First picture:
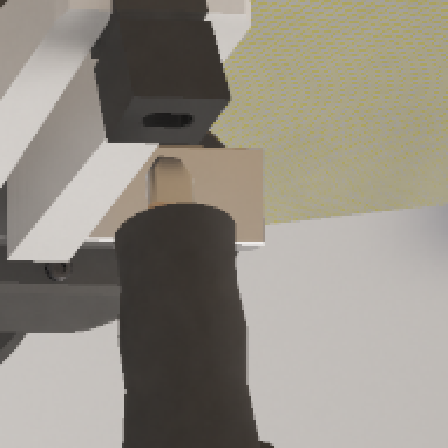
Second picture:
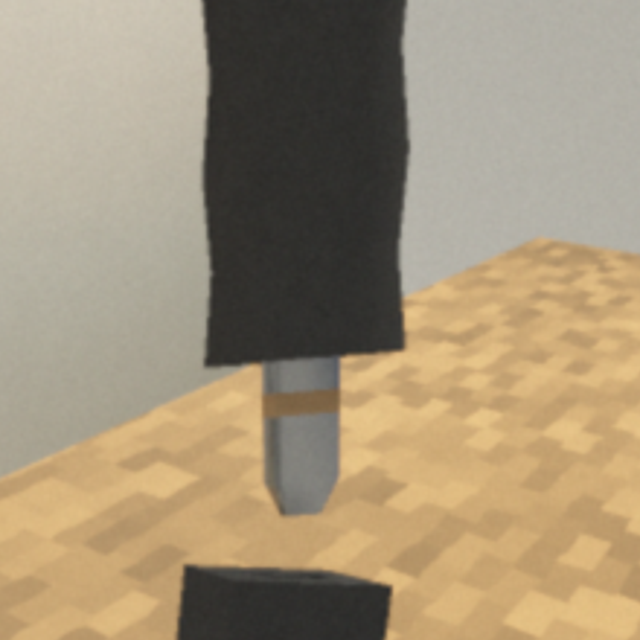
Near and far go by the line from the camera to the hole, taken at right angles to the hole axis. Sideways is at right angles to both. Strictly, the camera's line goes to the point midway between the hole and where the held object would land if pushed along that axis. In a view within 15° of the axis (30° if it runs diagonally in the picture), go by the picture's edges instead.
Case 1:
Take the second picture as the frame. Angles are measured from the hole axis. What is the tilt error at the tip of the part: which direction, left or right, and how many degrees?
Right, 6°
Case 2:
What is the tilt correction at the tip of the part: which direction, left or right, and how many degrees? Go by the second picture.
Left, 6°
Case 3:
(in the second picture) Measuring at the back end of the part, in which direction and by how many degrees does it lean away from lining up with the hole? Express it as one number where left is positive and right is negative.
+6°
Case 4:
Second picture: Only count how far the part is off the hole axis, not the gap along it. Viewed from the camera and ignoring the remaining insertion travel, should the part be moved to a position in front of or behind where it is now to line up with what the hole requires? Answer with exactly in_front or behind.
behind
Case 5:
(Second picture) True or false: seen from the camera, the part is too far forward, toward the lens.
True
